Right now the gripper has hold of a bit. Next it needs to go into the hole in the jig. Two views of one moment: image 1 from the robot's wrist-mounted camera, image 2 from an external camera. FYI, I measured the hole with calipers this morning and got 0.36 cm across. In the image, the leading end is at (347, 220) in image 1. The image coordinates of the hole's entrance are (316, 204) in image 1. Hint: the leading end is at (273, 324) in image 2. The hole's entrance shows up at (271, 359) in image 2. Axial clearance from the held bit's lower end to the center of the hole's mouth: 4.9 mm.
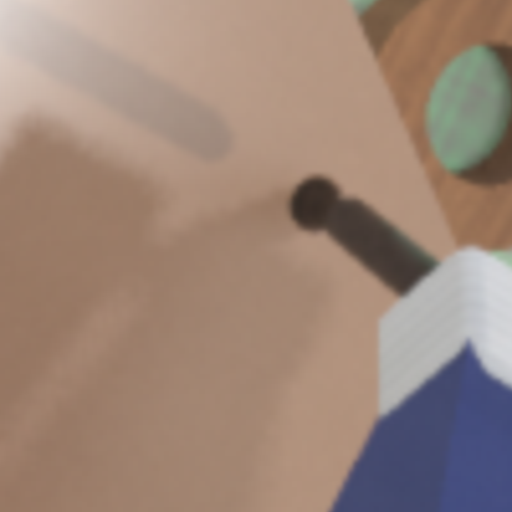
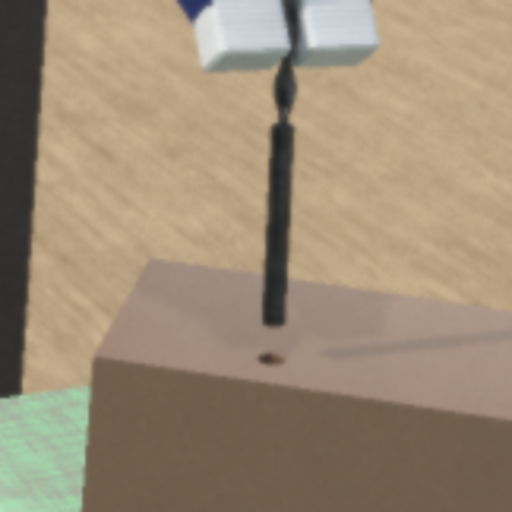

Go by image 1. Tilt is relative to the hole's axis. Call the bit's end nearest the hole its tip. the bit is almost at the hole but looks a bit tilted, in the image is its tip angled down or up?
its tip is angled up.
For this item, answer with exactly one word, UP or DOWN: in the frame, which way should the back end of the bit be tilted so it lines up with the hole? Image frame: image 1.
UP
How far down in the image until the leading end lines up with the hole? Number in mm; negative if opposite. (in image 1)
0
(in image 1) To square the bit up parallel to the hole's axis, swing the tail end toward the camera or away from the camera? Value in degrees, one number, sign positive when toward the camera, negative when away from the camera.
-1
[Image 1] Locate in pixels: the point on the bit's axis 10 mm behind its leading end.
(402, 265)
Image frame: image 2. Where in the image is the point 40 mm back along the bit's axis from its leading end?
(287, 23)
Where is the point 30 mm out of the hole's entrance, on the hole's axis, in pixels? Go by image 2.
(293, 144)
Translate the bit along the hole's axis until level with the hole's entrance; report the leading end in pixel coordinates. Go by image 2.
(270, 358)
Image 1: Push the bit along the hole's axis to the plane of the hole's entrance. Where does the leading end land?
(317, 208)
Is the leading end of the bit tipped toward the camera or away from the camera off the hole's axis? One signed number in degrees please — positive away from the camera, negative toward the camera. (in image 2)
-7
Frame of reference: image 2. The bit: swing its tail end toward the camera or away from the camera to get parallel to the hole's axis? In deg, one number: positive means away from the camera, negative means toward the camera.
-7
